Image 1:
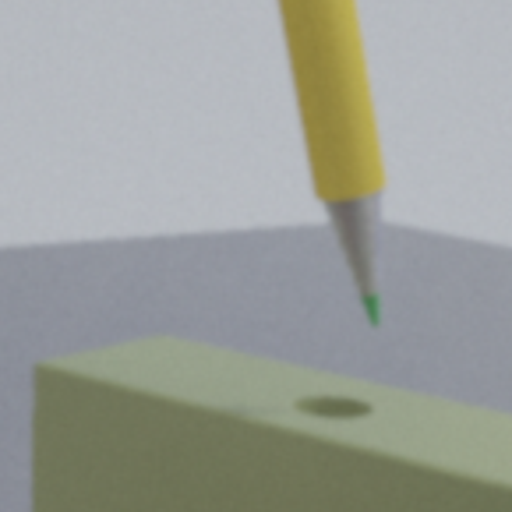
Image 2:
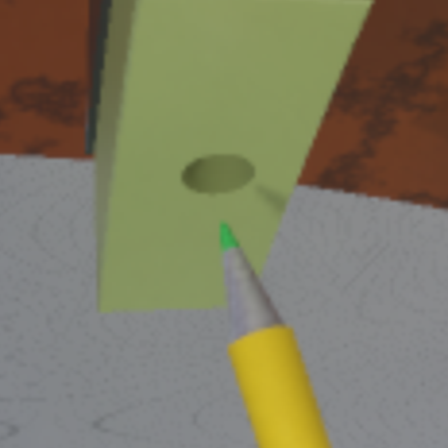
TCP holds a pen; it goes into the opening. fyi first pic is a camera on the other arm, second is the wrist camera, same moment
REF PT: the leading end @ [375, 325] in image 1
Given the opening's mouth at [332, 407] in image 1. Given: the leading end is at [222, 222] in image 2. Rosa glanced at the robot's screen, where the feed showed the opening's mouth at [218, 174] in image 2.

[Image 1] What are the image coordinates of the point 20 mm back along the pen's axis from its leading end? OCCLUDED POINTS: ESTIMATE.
[348, 176]

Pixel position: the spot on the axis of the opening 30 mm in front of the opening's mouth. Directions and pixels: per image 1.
[346, 181]

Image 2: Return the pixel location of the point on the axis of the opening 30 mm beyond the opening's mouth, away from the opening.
[230, 353]

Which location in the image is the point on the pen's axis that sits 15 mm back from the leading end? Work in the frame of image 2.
[253, 318]

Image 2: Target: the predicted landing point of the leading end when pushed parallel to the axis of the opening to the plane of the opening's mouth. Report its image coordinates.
[218, 154]

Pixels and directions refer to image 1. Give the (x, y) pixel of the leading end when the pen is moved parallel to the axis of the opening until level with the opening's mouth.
[369, 413]

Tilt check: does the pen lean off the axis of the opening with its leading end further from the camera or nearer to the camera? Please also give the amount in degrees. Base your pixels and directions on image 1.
8° further

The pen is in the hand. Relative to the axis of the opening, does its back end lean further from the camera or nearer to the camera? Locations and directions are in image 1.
Nearer

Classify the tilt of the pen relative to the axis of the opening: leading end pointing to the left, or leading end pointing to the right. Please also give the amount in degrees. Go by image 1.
13° right

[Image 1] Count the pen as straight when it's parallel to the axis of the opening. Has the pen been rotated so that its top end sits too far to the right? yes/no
no

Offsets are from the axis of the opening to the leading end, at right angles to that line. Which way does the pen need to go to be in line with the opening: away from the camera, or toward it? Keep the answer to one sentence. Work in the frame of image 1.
It needs to go away from the camera.
